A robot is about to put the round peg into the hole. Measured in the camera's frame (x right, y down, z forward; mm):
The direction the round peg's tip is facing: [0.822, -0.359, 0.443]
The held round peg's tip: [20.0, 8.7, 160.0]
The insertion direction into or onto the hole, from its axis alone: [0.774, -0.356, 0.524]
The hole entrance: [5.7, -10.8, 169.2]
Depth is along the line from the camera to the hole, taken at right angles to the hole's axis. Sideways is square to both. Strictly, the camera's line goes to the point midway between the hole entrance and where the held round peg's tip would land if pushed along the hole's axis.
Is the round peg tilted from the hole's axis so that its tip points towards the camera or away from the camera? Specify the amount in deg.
5° towards
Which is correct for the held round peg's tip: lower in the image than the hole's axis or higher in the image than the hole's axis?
Lower
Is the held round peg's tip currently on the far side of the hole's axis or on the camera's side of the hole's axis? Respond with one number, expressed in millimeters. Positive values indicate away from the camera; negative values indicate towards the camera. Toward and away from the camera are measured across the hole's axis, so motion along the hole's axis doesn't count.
-9.5
